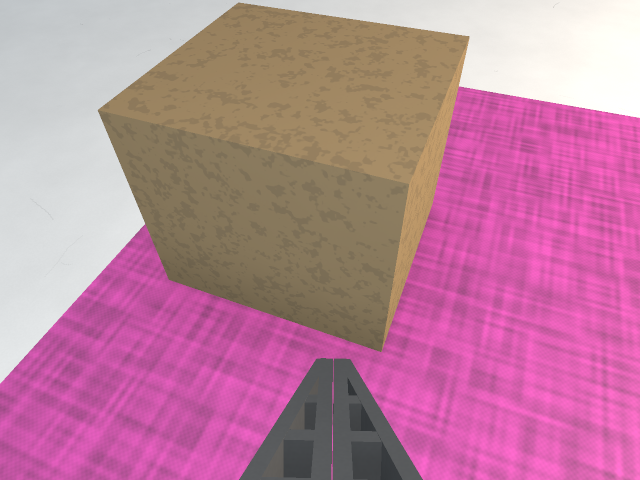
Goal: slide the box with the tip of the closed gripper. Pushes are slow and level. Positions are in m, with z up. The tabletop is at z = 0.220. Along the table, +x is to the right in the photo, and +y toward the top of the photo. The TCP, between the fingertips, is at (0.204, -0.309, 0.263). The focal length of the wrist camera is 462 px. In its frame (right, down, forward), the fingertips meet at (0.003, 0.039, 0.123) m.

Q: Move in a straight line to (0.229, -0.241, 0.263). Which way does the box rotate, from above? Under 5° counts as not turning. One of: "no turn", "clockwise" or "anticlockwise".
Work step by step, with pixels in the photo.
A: The push goes from (333, 386) to (397, 209).
In the photo, it goes mostly up.
The center of mass is at (306, 168).
The push's line passes right of the center of mass.
Pushing up, right of the center of mass, turns it counterclockwise.
Answer: anticlockwise

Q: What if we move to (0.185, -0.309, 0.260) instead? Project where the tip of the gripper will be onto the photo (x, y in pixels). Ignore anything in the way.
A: (260, 392)

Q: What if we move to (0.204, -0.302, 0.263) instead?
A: (332, 362)

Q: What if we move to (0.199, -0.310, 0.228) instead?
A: (314, 437)

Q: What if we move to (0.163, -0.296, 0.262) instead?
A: (187, 347)
